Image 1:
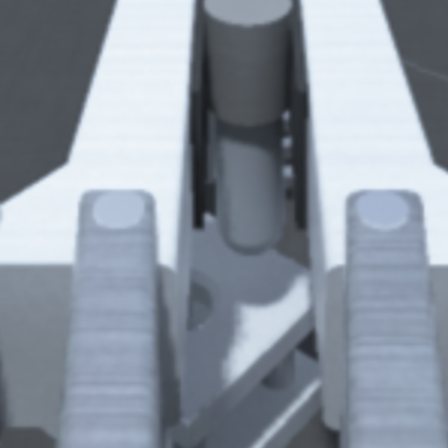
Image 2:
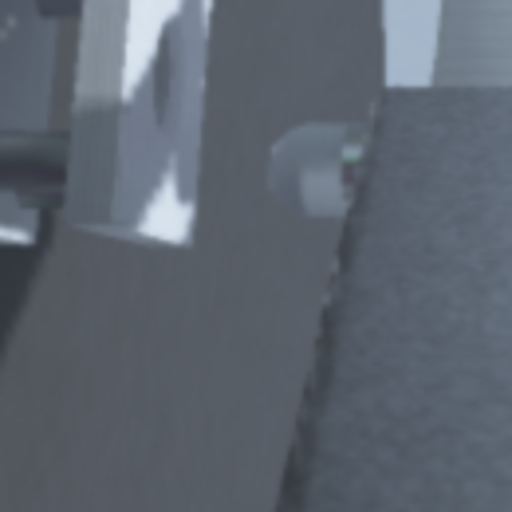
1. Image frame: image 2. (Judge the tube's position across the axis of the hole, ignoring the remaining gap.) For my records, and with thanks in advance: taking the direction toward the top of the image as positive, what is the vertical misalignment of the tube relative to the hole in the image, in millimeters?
-8 mm
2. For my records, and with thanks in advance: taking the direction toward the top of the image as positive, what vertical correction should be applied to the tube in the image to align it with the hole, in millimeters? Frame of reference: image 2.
+8 mm
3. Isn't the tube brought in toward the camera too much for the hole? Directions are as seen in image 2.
No
